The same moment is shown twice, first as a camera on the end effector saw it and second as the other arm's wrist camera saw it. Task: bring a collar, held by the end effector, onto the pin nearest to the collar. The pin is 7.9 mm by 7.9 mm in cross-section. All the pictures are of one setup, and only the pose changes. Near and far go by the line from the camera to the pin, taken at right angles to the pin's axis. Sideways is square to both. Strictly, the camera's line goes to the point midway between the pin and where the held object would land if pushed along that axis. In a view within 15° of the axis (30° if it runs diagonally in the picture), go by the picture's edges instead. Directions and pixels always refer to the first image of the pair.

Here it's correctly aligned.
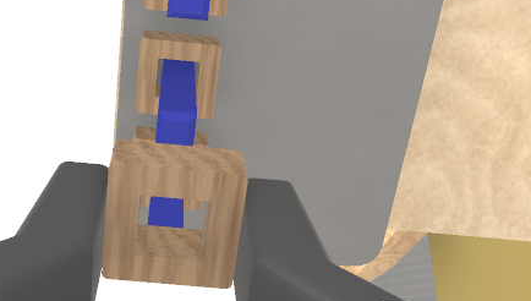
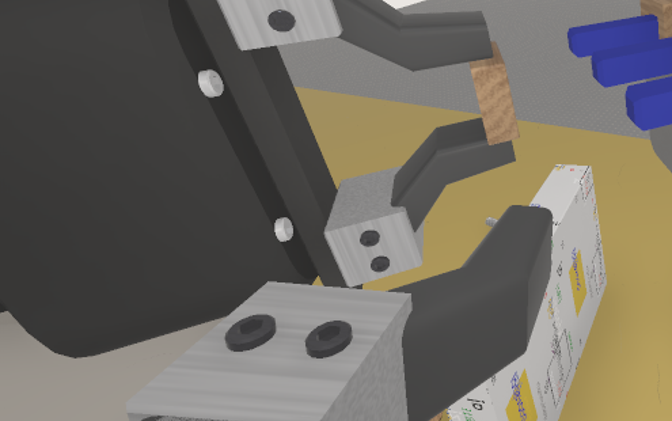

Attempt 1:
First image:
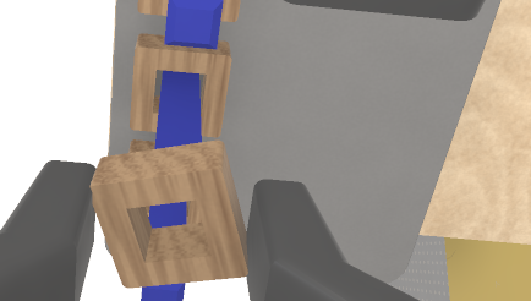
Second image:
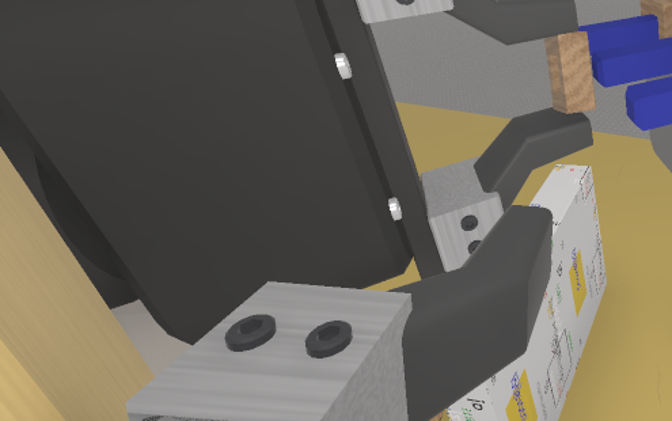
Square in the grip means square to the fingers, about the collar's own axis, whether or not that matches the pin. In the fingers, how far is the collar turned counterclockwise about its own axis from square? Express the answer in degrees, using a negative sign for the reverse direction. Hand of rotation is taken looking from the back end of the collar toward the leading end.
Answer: 19
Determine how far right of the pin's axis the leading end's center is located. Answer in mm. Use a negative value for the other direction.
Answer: 0
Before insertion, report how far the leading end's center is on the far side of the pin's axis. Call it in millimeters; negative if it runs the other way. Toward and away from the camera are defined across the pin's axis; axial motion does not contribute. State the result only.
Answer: 2
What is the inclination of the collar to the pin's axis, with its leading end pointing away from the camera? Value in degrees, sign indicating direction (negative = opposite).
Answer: 0
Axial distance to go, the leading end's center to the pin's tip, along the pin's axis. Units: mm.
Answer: 3 mm

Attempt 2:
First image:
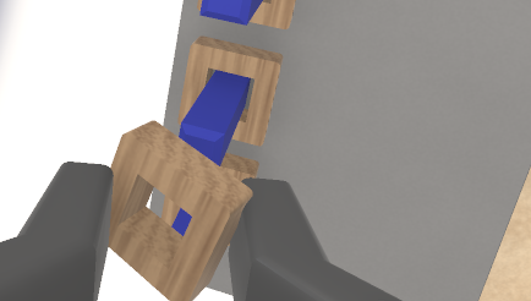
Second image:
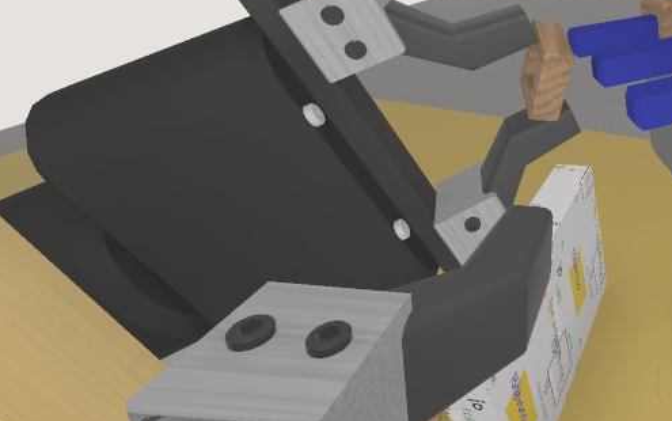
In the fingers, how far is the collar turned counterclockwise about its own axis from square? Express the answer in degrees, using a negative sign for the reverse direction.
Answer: -16
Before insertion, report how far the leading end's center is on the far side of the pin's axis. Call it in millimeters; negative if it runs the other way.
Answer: 5
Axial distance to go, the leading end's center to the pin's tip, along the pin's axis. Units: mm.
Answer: 9 mm

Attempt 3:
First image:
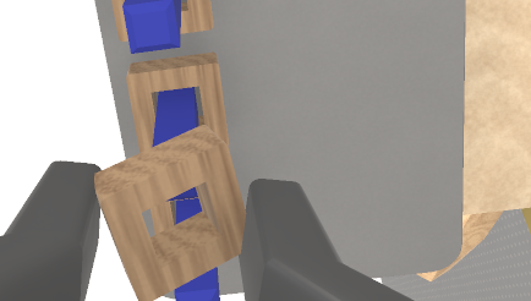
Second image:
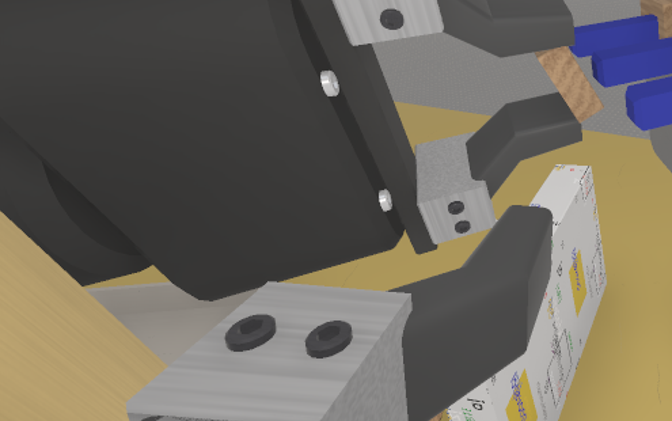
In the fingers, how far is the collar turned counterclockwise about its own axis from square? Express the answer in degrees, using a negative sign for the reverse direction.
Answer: 22
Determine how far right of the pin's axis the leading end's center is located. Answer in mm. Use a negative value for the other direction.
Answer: -2
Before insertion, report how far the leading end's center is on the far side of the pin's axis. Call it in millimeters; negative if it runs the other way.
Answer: 0
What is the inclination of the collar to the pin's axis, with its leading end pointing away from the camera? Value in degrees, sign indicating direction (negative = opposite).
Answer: 3
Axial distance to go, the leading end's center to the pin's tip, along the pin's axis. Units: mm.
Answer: 4 mm

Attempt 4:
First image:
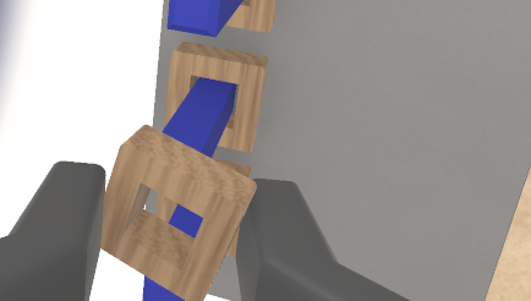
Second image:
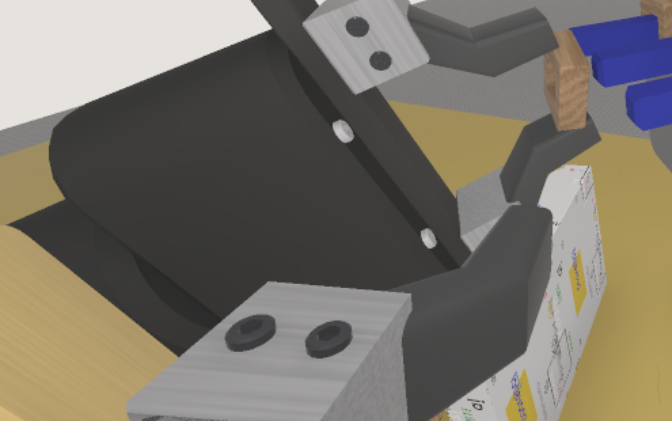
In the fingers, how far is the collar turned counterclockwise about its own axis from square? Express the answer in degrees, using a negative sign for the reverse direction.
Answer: -13
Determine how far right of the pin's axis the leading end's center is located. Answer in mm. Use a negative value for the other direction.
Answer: 3
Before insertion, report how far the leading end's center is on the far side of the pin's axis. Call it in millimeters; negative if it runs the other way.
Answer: 2
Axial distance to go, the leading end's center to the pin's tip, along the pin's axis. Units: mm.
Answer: 4 mm

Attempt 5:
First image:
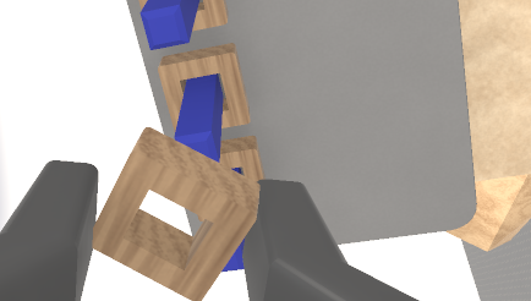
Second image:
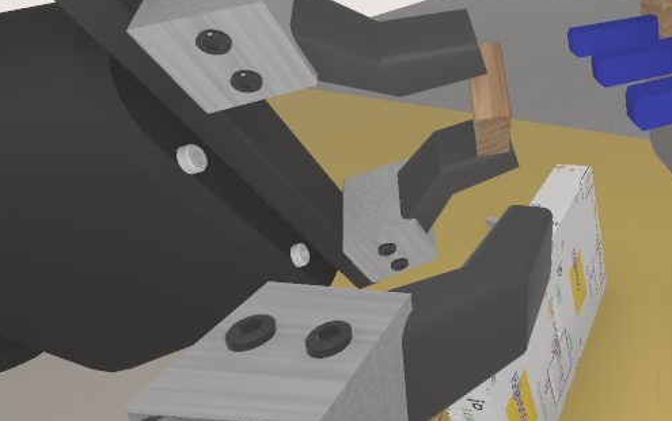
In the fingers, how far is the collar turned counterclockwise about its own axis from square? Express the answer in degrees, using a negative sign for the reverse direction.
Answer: -19
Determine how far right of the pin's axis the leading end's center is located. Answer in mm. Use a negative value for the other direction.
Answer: -2
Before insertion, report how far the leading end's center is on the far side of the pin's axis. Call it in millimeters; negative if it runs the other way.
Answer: -6
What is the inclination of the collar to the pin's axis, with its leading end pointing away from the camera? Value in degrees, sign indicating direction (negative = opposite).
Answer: -3
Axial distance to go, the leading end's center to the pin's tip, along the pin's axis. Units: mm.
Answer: 25 mm
